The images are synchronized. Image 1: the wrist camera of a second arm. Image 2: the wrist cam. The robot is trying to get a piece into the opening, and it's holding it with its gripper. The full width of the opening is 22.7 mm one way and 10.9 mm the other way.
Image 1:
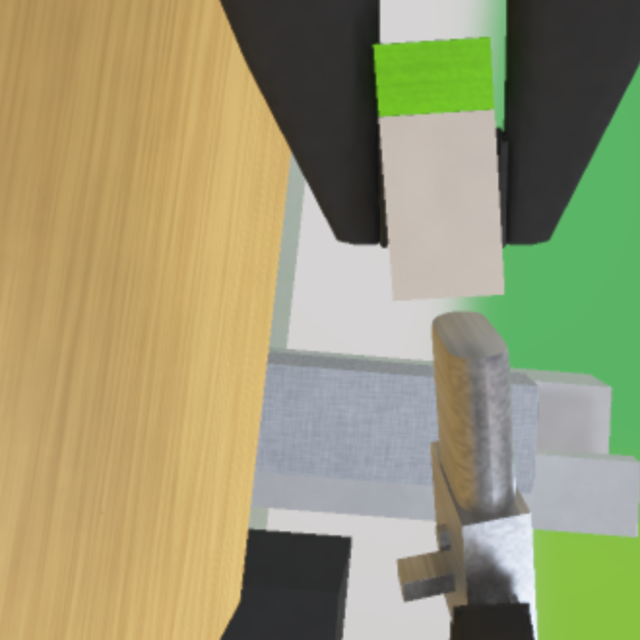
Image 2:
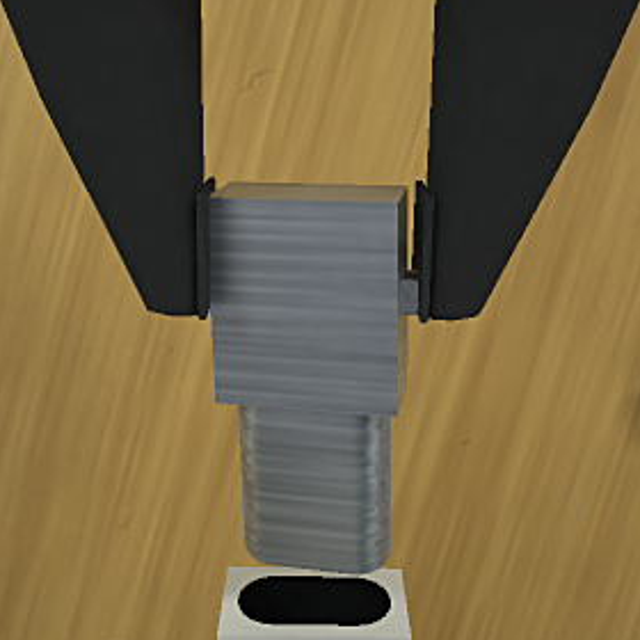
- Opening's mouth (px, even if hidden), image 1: (448, 271)
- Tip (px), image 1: (467, 332)
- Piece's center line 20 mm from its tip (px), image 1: (474, 450)
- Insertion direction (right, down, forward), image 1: [-0.06, -0.99, -0.13]
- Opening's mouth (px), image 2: (314, 599)
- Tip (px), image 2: (317, 550)
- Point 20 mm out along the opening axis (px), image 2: (316, 478)
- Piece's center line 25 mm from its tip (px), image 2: (313, 388)
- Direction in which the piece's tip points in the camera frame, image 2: [0.02, 0.97, 0.24]
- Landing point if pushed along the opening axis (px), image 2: (315, 610)
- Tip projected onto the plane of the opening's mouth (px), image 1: (463, 271)
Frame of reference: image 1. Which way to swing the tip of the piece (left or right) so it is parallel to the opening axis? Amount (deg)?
Left, 0.1 deg
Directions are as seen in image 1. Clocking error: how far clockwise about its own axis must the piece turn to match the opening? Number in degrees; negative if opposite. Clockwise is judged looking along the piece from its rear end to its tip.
-12.4
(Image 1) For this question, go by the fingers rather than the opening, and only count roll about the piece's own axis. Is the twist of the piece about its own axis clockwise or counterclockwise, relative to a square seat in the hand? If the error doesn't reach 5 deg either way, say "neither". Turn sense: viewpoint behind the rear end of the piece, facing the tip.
Clockwise
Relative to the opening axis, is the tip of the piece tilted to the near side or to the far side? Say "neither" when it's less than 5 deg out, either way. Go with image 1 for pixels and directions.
neither
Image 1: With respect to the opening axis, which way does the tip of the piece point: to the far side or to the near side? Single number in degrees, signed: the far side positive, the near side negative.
-2.1
